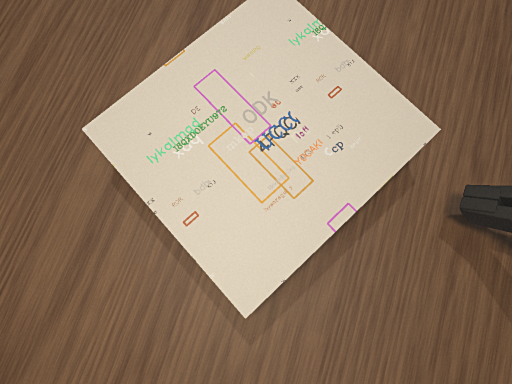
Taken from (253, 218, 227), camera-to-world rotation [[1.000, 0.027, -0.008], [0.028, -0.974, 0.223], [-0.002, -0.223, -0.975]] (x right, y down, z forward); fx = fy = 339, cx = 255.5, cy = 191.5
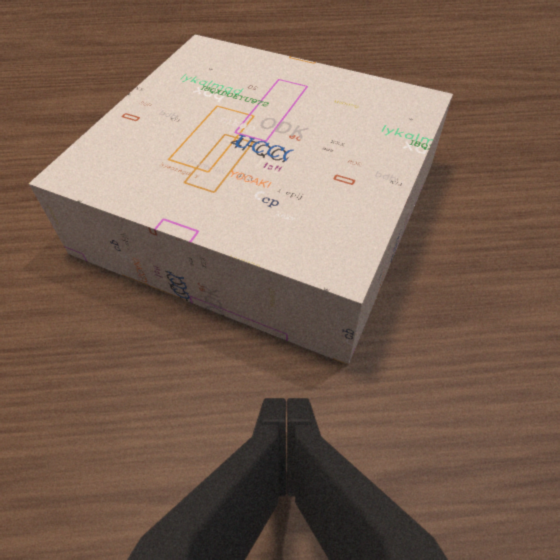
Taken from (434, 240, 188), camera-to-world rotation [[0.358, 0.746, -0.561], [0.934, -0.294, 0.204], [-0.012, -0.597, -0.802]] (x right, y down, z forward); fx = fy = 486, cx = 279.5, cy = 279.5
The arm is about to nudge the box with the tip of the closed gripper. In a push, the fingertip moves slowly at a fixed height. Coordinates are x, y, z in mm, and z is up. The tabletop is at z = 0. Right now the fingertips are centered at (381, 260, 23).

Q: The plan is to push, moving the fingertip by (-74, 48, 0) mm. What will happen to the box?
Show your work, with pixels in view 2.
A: The push goes from (286, 432) to (326, 242).
In view 2, it goes mostly up.
The center of mass is at (259, 174).
The push's line passes right of the center of mass.
Pushing up, right of the center of mass, turns it counterclockwise.
Answer: It slides, and turns counterclockwise by about 20° (seen from above).
